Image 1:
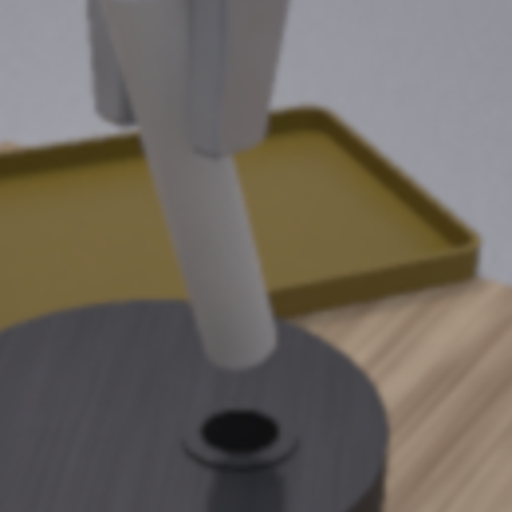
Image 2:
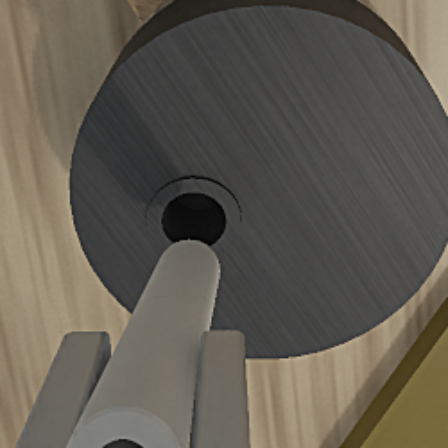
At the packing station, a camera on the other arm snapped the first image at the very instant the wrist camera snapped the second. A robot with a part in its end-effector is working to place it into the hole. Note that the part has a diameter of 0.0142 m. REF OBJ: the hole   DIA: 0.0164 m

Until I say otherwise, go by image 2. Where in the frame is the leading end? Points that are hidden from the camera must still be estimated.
[188, 271]
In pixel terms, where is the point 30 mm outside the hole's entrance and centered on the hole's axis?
[182, 293]
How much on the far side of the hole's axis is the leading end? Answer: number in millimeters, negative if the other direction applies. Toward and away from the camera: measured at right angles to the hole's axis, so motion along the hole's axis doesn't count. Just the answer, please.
0.6
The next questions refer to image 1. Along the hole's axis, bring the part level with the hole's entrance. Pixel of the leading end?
[240, 429]
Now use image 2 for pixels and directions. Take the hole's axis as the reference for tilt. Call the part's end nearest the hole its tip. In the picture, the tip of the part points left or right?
right
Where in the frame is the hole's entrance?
[194, 221]
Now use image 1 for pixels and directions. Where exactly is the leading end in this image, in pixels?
[240, 342]
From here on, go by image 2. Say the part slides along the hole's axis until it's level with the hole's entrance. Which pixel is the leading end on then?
[195, 223]
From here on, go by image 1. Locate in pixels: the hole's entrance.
[240, 431]
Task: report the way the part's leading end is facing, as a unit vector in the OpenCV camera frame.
[0.15, 0.67, 0.73]
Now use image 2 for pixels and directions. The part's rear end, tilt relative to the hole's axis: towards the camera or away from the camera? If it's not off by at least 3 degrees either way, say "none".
towards
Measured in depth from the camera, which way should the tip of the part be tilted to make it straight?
Toward the camera
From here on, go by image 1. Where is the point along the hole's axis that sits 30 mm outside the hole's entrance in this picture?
[240, 303]
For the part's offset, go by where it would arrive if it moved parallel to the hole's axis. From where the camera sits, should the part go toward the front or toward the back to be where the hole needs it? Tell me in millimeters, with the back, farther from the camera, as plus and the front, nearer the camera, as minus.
-0.8 mm
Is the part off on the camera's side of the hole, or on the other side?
the other side
